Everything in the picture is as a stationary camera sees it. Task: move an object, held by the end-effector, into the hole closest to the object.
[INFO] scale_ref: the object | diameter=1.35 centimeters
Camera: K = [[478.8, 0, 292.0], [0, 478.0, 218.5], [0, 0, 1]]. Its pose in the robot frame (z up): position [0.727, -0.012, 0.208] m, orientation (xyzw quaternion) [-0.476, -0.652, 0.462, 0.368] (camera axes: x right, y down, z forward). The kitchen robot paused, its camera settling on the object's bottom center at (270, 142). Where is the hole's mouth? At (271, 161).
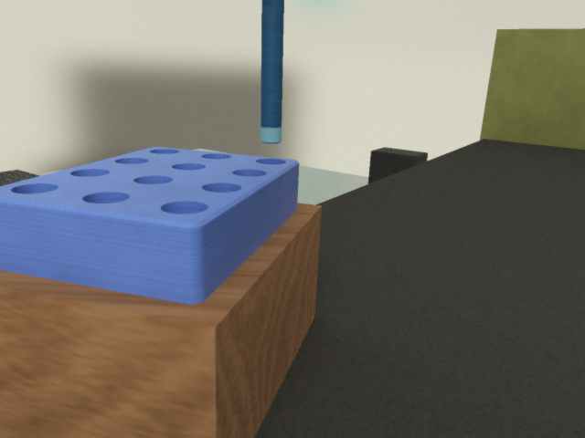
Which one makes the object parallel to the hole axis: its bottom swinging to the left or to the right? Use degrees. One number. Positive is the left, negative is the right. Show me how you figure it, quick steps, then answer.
Bottom at (270, 142)
50 mm back along its center line: (272, 62)
If it were straight, that would be at (273, 62)
The difference has a component of 0.9 px to the left
At about 1.61 px/mm, that's 0.9 / 1.61 = 0.6 mm
Its upper end leans asin(0.6 / 50) = 1° that way, so its bottom points to the right
=> 1
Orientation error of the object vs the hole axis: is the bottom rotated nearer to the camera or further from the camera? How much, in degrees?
1 deg nearer
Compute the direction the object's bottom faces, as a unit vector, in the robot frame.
[0.01, 0.01, -1.00]
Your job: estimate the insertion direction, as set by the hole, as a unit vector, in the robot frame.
[0.00, 0.00, -1.00]
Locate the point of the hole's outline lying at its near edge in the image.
(270, 164)
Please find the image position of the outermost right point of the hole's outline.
(286, 162)
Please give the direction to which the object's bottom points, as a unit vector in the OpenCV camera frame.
[-0.03, 0.96, 0.29]
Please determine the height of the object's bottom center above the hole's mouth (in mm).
12.8
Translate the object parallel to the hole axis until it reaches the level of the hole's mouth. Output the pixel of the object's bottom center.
(270, 161)
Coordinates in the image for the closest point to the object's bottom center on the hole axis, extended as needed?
(271, 142)
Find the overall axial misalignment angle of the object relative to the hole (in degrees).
1
